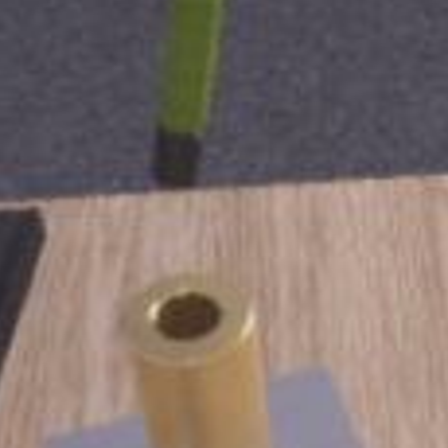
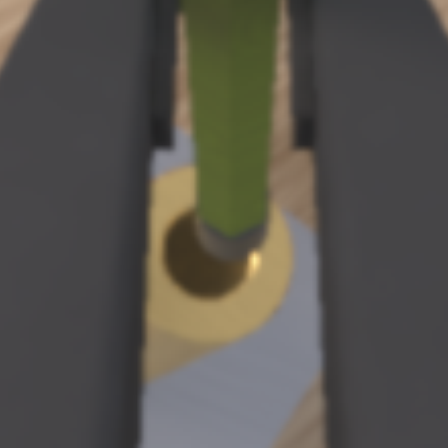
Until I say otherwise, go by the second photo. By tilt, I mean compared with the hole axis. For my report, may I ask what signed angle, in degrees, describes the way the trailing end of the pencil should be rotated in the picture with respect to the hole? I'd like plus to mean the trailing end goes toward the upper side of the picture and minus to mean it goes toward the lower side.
-3.0°
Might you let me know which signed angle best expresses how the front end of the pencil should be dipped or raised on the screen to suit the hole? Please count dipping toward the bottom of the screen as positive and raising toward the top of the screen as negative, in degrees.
-3.0°
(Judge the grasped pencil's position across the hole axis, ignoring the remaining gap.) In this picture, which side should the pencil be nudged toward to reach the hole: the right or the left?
It should be nudged toward the right.
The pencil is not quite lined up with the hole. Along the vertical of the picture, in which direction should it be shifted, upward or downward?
Upward
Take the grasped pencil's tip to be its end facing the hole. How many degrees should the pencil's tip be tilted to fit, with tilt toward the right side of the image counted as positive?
-16.1°
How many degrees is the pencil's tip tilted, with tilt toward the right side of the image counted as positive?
16.1°
